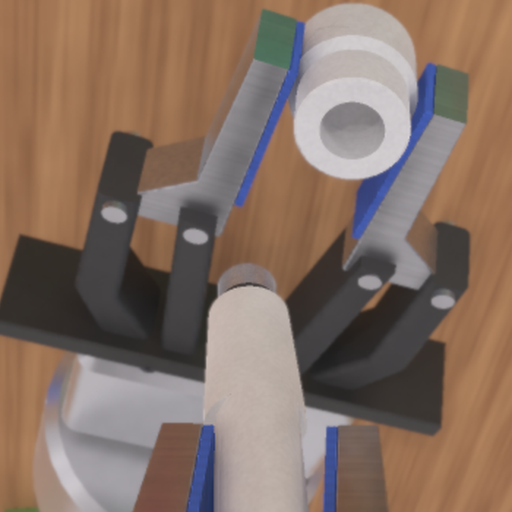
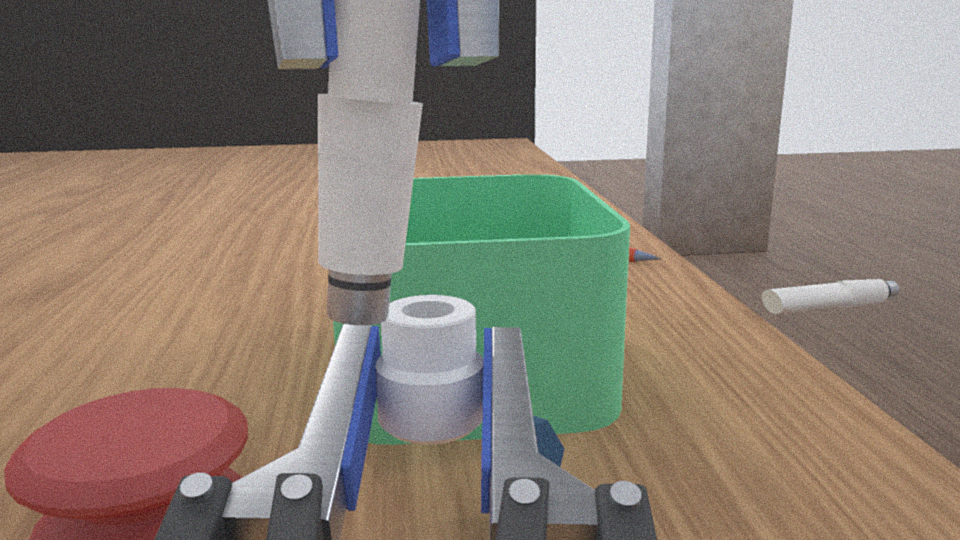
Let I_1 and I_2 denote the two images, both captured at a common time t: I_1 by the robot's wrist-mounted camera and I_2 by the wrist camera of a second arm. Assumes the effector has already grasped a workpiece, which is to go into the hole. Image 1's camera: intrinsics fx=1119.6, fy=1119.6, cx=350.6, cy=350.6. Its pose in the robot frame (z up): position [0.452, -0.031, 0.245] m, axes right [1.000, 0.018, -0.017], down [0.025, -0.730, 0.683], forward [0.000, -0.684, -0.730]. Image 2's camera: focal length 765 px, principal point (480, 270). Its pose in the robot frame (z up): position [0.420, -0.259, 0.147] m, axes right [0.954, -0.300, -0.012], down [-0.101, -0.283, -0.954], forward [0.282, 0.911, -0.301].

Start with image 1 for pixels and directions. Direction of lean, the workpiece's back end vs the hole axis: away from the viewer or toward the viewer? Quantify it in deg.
toward, 1°

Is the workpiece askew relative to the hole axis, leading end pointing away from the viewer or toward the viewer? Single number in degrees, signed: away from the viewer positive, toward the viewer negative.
1

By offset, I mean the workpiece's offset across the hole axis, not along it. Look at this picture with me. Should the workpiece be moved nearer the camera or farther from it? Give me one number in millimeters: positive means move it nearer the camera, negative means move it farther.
+25 mm

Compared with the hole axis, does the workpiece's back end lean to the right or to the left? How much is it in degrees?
right, 6°

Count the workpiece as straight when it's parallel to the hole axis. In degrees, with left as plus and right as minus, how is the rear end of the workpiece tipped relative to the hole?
-6°

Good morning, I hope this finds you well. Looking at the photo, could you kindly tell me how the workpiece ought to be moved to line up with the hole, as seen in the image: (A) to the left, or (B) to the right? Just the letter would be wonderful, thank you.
B
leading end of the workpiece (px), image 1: (246, 285)
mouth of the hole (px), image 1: (352, 131)
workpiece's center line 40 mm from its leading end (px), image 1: (257, 465)
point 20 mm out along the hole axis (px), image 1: (351, 205)
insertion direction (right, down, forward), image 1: [0.01, -0.67, 0.74]
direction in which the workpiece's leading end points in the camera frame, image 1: [-0.11, -0.66, 0.75]
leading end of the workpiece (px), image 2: (357, 316)
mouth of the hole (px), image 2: (428, 309)
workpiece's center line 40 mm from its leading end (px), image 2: (374, 45)
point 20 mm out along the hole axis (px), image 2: (425, 206)
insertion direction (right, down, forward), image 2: [0.01, 0.96, 0.28]
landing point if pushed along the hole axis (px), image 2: (360, 368)
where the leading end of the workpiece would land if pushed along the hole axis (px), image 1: (250, 253)
